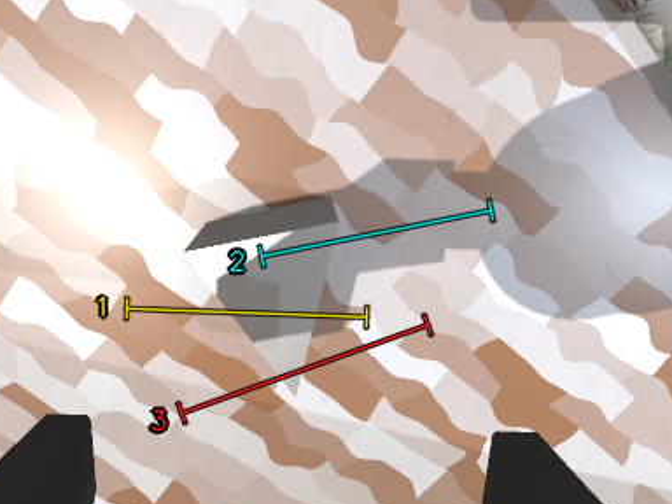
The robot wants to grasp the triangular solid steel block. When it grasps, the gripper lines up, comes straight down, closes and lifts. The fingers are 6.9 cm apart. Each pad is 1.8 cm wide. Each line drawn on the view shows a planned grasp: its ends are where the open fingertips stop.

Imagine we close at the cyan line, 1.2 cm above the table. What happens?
A finger hits the triangular solid steel block on the way in.
